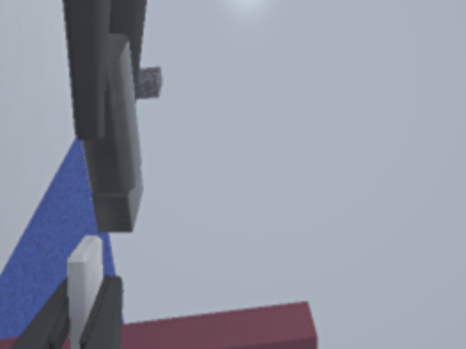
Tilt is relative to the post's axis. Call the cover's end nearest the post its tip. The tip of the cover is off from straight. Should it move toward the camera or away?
toward
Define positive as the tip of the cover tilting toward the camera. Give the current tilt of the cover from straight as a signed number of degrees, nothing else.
-21
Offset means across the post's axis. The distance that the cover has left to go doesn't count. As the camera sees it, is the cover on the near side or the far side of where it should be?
the far side
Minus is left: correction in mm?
-9.7 mm
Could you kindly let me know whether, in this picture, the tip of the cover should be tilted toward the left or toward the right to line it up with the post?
The tip should be tilted toward the left.
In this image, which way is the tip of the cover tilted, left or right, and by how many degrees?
Right, 5 degrees
